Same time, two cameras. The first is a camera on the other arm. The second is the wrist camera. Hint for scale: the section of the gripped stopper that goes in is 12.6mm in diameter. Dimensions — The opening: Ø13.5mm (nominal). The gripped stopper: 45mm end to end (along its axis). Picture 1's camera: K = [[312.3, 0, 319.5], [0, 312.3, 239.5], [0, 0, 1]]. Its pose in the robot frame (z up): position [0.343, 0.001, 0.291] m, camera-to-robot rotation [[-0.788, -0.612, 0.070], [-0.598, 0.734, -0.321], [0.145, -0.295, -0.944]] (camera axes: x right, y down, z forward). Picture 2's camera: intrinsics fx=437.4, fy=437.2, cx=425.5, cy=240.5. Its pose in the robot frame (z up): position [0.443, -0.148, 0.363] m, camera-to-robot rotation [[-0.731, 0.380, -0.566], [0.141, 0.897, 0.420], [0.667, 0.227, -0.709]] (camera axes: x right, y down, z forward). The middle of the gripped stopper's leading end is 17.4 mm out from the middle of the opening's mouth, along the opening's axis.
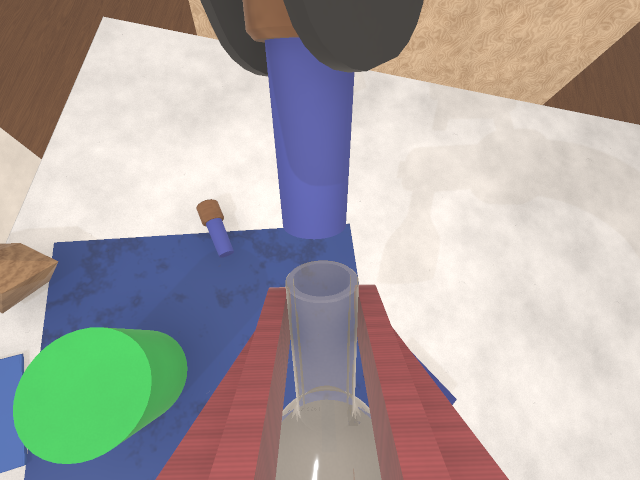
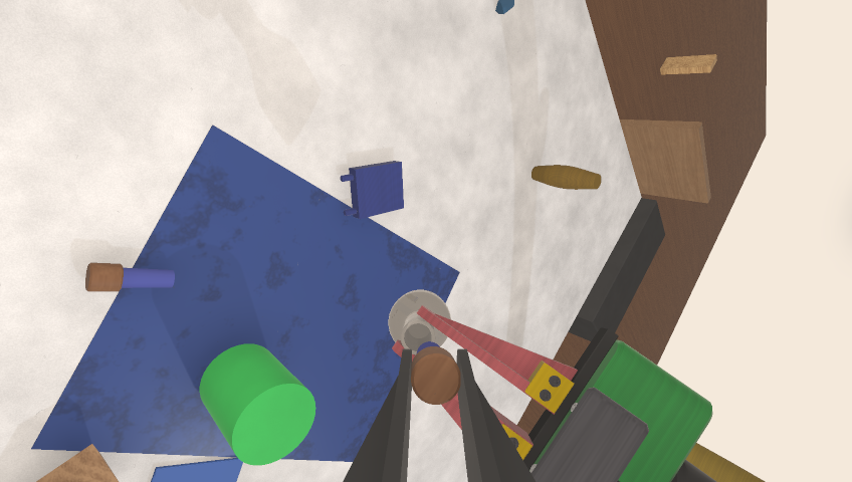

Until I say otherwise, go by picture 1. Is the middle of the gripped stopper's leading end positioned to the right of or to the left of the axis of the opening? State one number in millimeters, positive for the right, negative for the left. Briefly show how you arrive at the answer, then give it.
Tip at [314, 223], opening at [321, 278]
Gap along the axis ≈ 17.4 mm
Pushed straight in, it lands at [317, 298]
Its miss has a component of 5.0 px to the left
Scale that way ≈ 4.5 px/mm
Offset = 5.0 / 4.5 = 1.1 mm
So: -1.1
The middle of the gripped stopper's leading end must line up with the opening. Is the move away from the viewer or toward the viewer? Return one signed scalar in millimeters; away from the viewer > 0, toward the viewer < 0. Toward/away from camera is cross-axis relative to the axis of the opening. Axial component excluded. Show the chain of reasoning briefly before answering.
Tip at [314, 223], opening at [321, 278]
Gap along the axis ≈ 17.4 mm
Pushed straight in, it lands at [317, 298]
Its miss has a component of 20.1 px toward the viewer
Scale that way ≈ 2.67 px/mm
Offset = 20.1 / 2.67 = 7.5 mm
So: 7.5
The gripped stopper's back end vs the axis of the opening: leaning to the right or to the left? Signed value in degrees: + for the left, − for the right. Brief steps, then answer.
Tip at [314, 223]
20 mm back along its center line: [312, 107]
If it were straight, that would be at [309, 107]
The difference has a component of 2.3 px to the right
At about 6.42 px/mm, that's 2.3 / 6.42 = 0.4 mm
Its back end leans asin(0.4 / 20) = 1° that way, so its tip points to the left
So: -1
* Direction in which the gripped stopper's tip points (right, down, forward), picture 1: [0.01, 0.87, 0.49]
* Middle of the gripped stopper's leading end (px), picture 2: [429, 354]
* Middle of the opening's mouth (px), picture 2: [417, 337]
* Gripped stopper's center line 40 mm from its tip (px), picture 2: [435, 376]
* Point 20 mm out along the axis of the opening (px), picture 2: [417, 343]
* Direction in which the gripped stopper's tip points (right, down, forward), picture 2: [-0.04, 0.07, 1.00]
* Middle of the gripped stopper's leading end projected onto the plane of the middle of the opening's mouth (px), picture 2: [429, 348]
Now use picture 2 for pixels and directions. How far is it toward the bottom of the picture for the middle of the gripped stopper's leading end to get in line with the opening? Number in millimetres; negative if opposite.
-5.2
